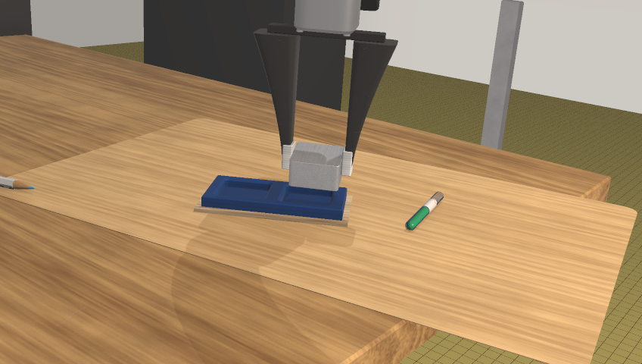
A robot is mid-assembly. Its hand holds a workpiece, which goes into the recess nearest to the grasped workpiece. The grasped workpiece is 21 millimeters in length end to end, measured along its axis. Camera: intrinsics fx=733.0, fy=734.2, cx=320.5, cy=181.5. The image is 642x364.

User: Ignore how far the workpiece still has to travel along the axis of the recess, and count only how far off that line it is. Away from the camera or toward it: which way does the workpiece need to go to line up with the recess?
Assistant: away
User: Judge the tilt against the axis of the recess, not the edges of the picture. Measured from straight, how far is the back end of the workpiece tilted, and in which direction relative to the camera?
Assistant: 7°, toward the camera
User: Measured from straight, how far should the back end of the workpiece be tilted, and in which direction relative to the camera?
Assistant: 7°, away from the camera
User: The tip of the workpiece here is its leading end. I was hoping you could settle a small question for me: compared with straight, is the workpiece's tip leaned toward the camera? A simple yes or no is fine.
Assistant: No
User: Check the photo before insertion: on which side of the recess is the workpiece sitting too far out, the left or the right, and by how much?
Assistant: The right, 6 mm
